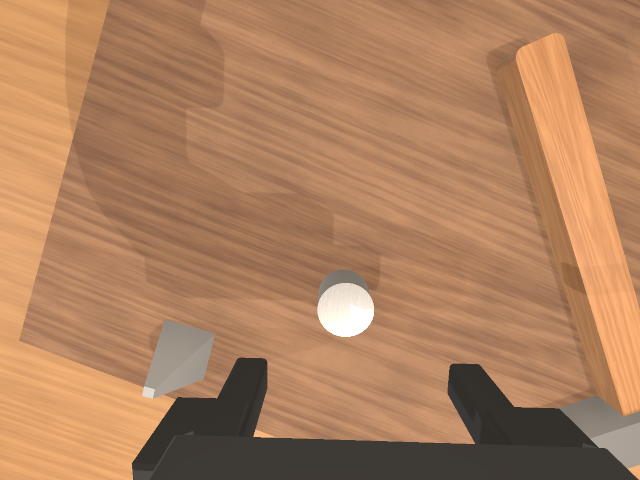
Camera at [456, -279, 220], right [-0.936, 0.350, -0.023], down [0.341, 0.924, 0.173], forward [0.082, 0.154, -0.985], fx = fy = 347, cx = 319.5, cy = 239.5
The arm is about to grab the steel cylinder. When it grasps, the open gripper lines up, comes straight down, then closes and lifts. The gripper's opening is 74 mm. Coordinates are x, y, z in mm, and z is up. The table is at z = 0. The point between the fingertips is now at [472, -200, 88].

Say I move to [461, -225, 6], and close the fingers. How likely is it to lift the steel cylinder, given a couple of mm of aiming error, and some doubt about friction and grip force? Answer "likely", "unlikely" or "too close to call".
unlikely

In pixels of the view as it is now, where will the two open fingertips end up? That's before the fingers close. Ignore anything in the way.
[291, 262] and [408, 265]
